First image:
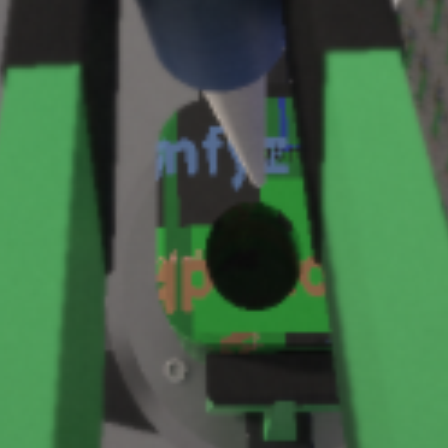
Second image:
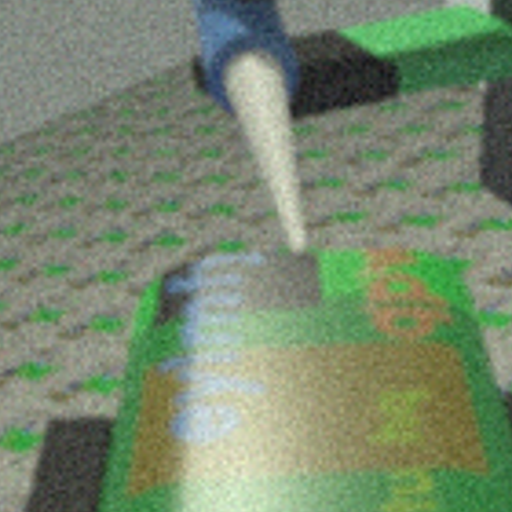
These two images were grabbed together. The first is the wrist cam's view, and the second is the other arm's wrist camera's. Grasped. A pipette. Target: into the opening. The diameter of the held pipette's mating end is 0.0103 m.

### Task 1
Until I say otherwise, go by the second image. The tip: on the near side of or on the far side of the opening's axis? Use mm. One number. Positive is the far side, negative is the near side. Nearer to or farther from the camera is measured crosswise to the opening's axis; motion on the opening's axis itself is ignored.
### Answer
+1

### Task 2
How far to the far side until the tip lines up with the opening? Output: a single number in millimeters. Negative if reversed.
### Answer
-1

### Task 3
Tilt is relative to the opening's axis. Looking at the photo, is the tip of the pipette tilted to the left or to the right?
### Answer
To the right.

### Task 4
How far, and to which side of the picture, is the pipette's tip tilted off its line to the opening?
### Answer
7° to the right

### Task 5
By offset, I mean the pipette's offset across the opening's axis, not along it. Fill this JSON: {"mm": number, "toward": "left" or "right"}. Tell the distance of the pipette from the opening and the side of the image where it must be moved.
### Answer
{"mm": 6, "toward": "right"}

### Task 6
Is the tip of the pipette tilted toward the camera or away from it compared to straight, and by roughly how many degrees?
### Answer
Away from the camera, 5°
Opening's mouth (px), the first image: (253, 255)
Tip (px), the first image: (258, 179)
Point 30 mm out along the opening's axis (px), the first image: (255, 224)
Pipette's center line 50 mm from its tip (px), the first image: (223, 39)
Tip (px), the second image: (300, 254)
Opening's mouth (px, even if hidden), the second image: (362, 365)
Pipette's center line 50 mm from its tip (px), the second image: (255, 87)
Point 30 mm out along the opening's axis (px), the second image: (346, 236)
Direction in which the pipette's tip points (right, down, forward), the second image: [0.14, 0.53, -0.84]
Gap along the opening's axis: 27 mm
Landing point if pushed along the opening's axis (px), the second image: (306, 375)
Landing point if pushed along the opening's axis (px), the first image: (257, 212)
